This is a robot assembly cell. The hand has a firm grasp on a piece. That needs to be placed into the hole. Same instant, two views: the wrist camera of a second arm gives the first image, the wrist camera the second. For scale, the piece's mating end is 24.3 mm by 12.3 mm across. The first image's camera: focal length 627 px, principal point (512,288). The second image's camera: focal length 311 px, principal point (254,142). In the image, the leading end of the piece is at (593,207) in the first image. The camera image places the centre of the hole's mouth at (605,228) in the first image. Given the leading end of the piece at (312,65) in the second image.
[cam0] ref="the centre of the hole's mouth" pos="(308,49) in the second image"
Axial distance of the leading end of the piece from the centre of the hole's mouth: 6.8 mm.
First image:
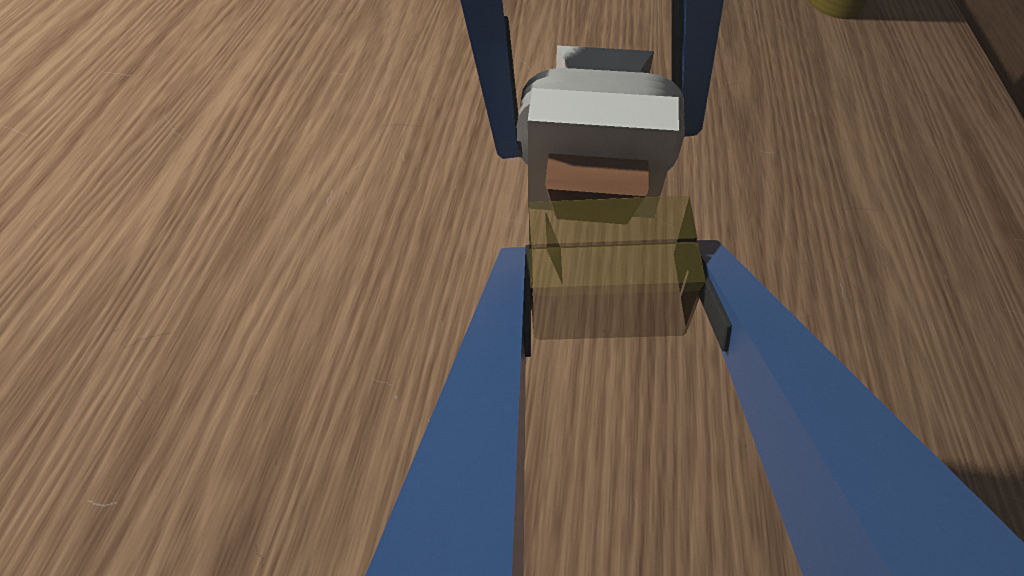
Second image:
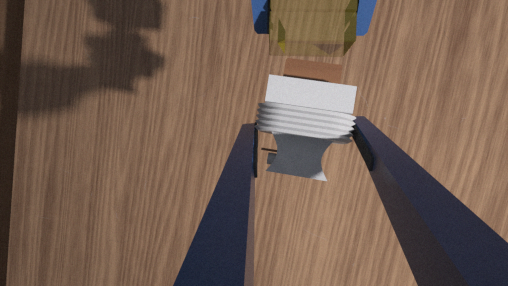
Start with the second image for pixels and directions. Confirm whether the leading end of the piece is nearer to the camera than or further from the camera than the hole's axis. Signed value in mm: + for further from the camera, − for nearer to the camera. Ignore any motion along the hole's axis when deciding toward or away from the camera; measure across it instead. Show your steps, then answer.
The second image: tip at (312,65), hole at (308,49)
The first image: tip at (593,207), hole at (605,228)
Let g be the gap along the axis, d the offset away from the second image's camera, and s the offset to the right in the second image
s ≈ 2.1 mm
In the second image it looks 6.8 mm out along the axis: 0.95 g + 0.3 d = 6.8
In the first image it looks 5.3 mm out along the axis: 0.81 g - 0.58 d + 0.13 s = 5.3
Solving: g = 6.9 mm, d = 0.9 mm
So: 0.9

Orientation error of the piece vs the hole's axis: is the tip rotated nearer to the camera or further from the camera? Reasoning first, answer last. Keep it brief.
If it were straight, the piece would be seen about 75° from end-on
It's seen about 74° from end-on
Its tail end leans 75 - 74 = 1° nearer to the camera, so its tip points further from the camera
So: Further

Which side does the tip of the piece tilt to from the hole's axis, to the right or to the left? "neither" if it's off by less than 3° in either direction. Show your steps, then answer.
Tip at (312,65)
30 mm back along its center line: (302,131)
If it were straight, that would be at (310,132)
The difference has a component of 7.9 px to the left
At about 2.27 px/mm, that's 7.9 / 2.27 = 3.5 mm
Its tail end leans asin(3.5 / 30) = 7° that way, so its tip points to the right
So: Right
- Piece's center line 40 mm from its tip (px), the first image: (601,92)
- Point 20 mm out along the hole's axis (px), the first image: (599,164)
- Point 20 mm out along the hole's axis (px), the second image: (307,94)
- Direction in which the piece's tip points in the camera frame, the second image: [0.16, -0.99, 0.02]
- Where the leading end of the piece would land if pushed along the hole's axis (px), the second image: (313,49)
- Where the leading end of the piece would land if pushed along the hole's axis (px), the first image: (595,230)
